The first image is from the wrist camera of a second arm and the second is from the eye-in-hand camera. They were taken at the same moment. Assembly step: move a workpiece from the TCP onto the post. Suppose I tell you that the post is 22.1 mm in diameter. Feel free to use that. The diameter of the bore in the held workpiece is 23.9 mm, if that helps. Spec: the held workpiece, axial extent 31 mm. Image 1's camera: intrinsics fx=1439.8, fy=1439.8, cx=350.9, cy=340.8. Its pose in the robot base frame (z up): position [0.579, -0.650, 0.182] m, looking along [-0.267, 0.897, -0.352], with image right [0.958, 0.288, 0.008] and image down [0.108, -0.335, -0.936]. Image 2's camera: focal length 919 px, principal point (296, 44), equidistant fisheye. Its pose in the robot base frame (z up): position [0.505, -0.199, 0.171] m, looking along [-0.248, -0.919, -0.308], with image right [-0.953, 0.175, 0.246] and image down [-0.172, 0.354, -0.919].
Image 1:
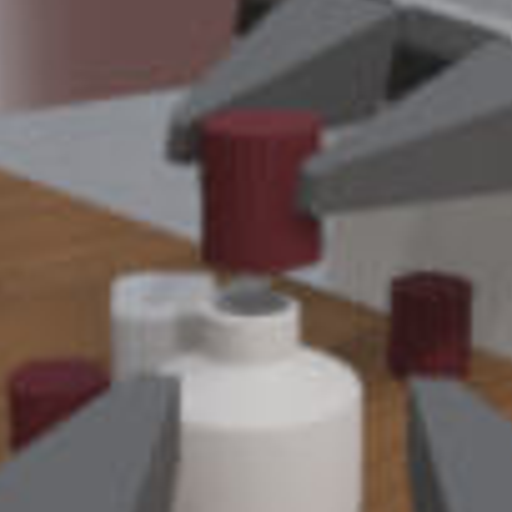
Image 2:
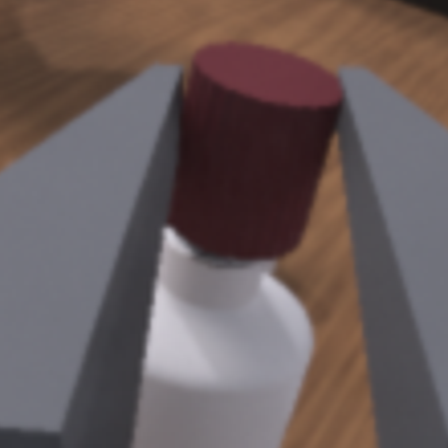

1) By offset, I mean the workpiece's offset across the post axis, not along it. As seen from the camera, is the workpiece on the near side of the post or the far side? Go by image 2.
near
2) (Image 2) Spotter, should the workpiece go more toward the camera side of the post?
No
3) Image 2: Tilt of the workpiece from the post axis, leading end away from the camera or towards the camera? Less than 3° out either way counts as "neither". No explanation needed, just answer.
neither
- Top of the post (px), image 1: (250, 304)
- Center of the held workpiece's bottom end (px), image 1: (262, 255)
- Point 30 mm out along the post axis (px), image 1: (248, 176)
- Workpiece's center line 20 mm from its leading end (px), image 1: (261, 171)
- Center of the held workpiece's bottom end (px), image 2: (232, 220)
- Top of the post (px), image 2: (218, 236)
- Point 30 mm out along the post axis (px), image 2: (251, 106)
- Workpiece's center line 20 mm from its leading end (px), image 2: (255, 128)
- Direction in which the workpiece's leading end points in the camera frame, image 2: [-0.25, 0.92, 0.31]
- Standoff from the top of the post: 9 mm
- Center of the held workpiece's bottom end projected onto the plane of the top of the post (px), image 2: (221, 259)
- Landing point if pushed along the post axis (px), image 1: (263, 293)
